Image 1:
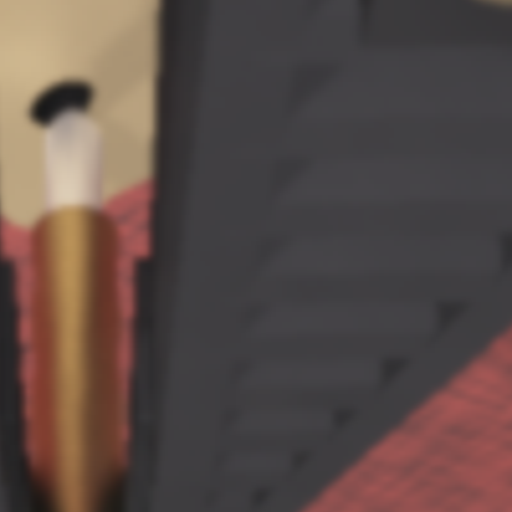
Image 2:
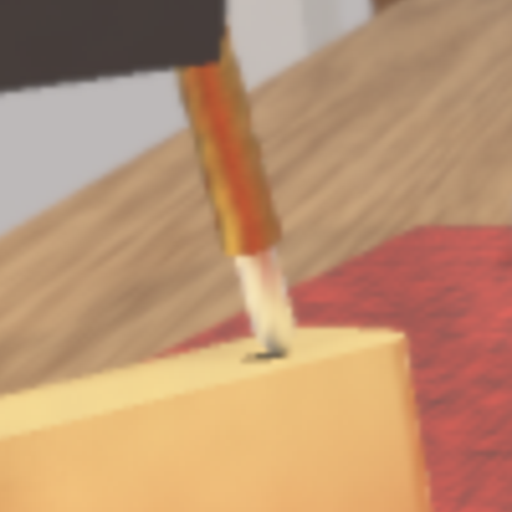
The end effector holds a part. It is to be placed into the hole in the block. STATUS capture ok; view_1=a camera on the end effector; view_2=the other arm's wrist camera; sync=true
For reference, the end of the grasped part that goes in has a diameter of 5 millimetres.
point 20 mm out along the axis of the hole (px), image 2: [240, 193]
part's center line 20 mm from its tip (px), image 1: [75, 279]
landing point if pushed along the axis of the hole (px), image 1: [70, 116]
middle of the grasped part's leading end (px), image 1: [73, 121]
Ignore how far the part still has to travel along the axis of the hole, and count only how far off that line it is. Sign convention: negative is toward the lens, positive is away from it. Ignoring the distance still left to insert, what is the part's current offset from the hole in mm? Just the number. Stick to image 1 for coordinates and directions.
2
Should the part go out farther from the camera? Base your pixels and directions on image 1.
No
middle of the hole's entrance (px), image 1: [61, 103]
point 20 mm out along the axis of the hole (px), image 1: [138, 278]
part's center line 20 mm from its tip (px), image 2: [242, 203]
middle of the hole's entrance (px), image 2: [265, 356]
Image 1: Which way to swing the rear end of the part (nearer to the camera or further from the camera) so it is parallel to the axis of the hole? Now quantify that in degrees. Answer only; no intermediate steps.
15° further
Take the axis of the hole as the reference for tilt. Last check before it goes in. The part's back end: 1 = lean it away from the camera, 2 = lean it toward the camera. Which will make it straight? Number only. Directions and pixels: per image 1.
1
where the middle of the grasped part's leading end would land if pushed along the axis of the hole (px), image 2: [280, 352]
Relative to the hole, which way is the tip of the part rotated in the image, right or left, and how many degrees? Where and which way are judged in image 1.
Right, 15 degrees
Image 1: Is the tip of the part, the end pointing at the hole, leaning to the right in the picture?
Yes
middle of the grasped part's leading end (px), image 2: [279, 347]
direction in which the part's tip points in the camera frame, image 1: [0.00, -0.83, 0.56]
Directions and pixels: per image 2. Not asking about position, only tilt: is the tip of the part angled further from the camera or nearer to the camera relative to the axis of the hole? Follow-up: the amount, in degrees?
21° further
